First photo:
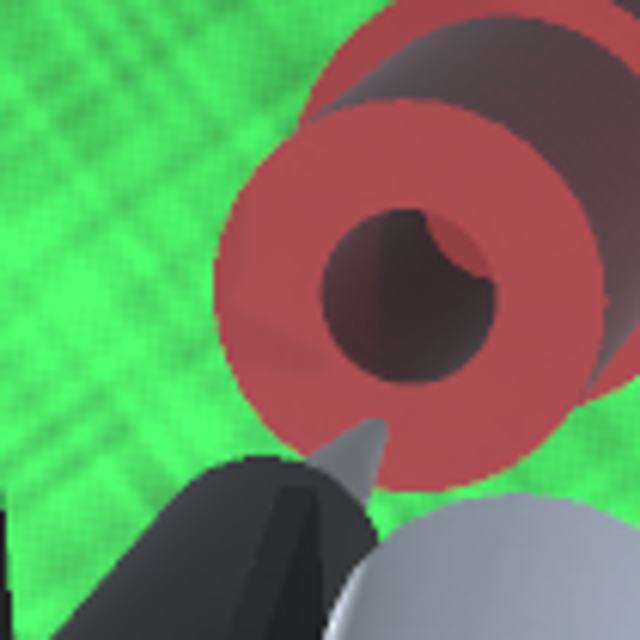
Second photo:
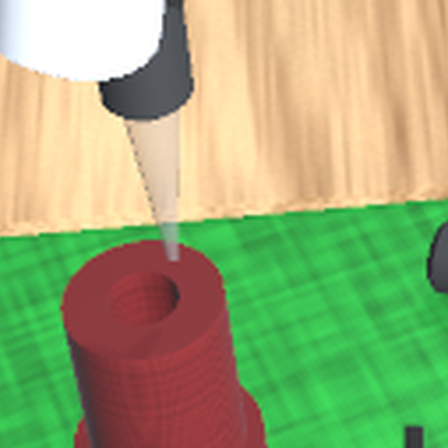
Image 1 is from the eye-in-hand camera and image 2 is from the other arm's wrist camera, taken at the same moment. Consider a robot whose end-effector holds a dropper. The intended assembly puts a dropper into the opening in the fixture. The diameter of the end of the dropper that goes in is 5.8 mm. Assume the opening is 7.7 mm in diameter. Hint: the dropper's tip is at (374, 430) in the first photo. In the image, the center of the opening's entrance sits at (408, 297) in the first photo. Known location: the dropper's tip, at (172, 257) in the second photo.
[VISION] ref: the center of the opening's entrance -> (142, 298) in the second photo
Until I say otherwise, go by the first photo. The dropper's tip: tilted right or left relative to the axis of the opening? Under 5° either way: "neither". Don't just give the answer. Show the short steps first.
Tip at (374, 430)
20 mm back along its center line: (278, 558)
If it were straight, that would be at (260, 557)
The difference has a component of 18.2 px right
At about 25.86 px/mm, that's 18.2 / 25.86 = 0.7 mm
Its tail end leans asin(0.7 / 20) = 2° that way, so its tip points left
Answer: neither
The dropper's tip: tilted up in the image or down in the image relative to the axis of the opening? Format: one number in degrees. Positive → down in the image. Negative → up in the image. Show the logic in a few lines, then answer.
Tip at (374, 430)
20 mm back along its center line: (278, 558)
If it were straight, that would be at (260, 557)
The difference has a component of 0.1 px down in the image
At about 25.81 px/mm, that's 0.1 / 25.81 = 0.0 mm
Its tail end leans asin(0.0 / 20) = 0° that way
Answer: 0
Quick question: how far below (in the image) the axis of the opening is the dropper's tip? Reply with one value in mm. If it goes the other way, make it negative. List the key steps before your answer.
Tip at (374, 430), opening at (408, 297)
Gap along the axis ≈ 6.9 mm
Pushed straight in, it lands at (409, 392)
Its miss has a component of 94.9 px down in the image
Scale that way ≈ 22.88 px/mm
Offset = 94.9 / 22.88 = 4.1 mm
Answer: +4.1
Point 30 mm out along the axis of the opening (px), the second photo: (102, 83)
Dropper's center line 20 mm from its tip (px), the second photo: (149, 107)
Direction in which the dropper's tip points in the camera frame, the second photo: [0.06, 0.76, 0.65]
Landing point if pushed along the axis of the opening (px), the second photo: (180, 304)
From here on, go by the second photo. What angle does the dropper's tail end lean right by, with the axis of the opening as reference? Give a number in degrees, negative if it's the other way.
+1
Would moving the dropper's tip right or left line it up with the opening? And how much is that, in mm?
Left, 3.7 mm
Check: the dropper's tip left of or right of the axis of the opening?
Right
